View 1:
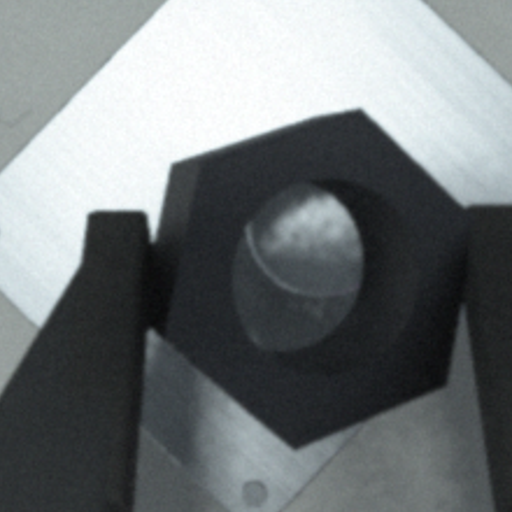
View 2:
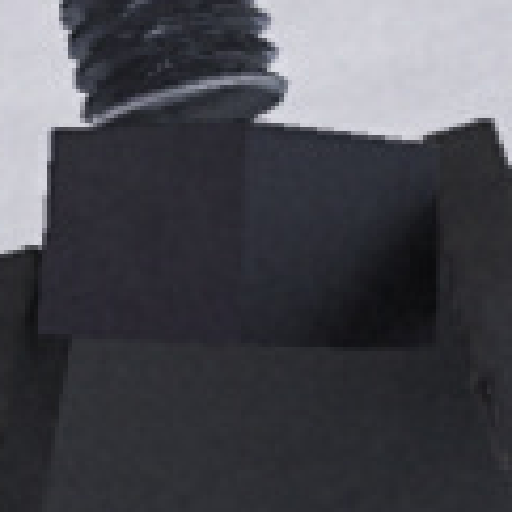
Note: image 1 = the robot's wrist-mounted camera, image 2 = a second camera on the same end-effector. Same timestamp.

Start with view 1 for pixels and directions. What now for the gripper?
Tilt the gripped part's back end 17° left, pivoting on its leading end. Move the gripped part 5 mm right and 5 mm toward the top of the picture. Then push it straight on.
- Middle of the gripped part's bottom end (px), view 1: [282, 264]
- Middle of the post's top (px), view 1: [321, 221]
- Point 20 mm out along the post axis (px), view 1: [328, 227]
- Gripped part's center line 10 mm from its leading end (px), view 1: [307, 271]
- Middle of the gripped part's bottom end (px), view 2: [243, 151]
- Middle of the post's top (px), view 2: [189, 121]
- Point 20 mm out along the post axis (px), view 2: [241, 330]
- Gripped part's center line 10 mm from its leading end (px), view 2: [238, 264]
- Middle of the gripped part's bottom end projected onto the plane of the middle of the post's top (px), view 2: [229, 97]
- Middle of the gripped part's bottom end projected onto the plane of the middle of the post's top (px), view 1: [282, 262]
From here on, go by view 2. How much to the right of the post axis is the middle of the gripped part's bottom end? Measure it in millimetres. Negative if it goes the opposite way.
4
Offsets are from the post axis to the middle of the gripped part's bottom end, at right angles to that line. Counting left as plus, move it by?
4 mm
